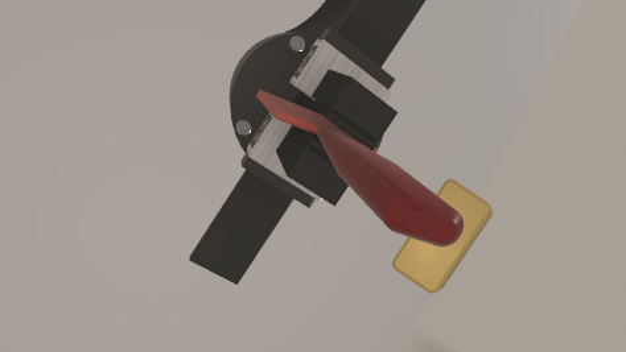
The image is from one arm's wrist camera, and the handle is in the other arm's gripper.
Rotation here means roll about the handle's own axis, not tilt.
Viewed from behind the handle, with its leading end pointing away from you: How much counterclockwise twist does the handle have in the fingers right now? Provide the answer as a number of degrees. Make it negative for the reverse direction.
-13
